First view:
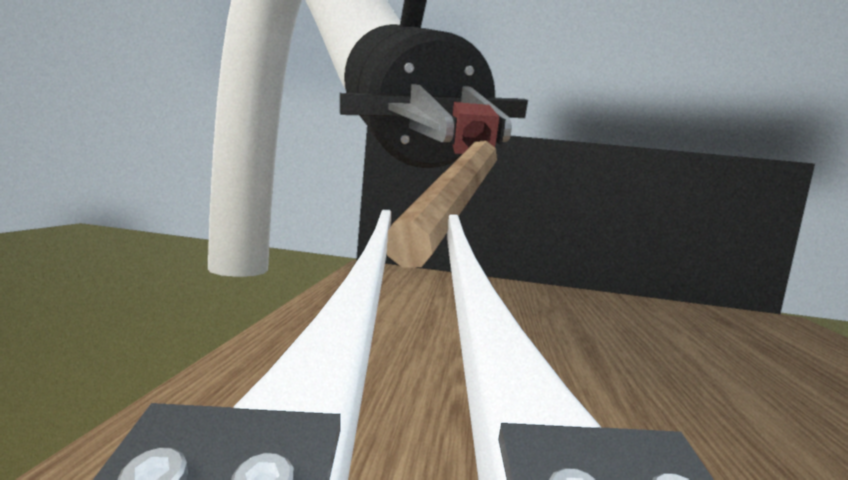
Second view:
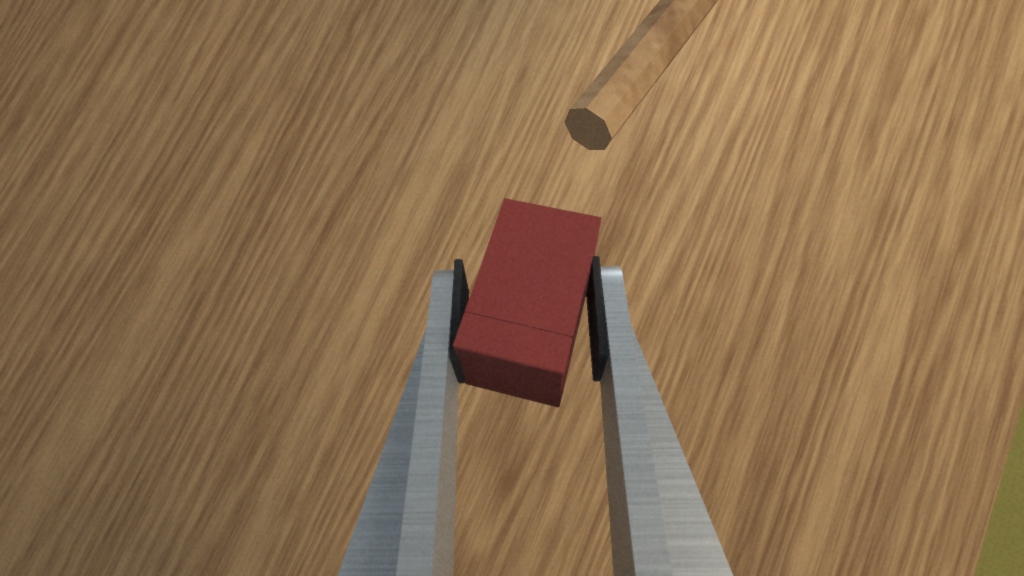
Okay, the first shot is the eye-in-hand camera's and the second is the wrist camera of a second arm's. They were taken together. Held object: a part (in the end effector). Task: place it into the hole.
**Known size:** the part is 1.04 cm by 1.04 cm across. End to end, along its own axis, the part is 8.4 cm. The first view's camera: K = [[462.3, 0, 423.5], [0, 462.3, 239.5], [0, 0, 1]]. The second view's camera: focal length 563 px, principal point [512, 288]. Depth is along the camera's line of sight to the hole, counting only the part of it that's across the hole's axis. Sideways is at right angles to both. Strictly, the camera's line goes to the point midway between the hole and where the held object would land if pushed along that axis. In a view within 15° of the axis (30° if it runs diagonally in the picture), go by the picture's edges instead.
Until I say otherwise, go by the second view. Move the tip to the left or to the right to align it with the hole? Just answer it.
left

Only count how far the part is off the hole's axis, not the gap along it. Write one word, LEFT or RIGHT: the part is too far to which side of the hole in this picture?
RIGHT

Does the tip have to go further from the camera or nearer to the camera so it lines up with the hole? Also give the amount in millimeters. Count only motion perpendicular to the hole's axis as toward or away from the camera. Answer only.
nearer, 1.0 mm

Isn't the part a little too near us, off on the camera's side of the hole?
No

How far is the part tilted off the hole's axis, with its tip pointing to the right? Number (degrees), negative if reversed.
-18

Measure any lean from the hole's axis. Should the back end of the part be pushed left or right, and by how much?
Left, 18°

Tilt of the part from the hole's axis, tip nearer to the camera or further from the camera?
further
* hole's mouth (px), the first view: [476, 135]
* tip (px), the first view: [482, 155]
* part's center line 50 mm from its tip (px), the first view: [447, 196]
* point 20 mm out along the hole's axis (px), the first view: [482, 147]
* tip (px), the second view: [587, 129]
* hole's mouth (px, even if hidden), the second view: [550, 235]
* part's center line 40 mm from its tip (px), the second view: [674, 19]
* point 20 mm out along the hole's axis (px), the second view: [574, 153]
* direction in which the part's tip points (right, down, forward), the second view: [-0.55, 0.74, -0.37]
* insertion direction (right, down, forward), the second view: [-0.26, 0.85, -0.46]
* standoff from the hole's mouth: 27.9 mm
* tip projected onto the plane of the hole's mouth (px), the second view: [556, 240]
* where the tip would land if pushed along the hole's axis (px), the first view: [473, 137]

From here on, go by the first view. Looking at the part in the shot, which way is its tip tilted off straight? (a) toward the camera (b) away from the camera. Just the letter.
b

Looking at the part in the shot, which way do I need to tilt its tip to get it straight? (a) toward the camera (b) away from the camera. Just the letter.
a
